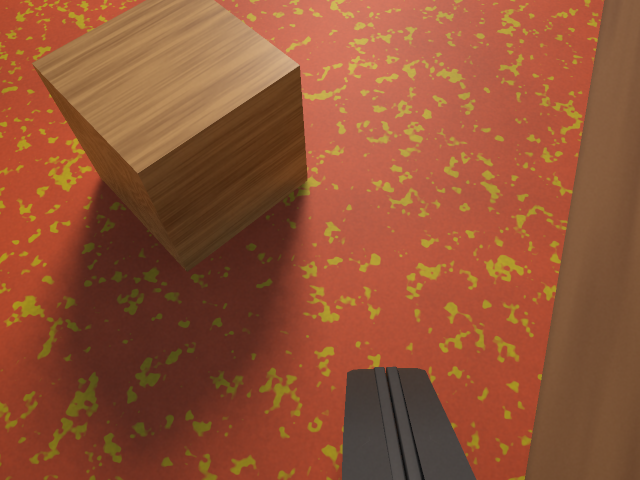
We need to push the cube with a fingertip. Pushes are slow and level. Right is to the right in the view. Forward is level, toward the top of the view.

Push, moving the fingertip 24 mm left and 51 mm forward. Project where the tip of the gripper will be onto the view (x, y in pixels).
[265, 158]

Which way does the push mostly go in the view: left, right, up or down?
up

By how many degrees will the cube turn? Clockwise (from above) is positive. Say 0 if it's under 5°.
-17
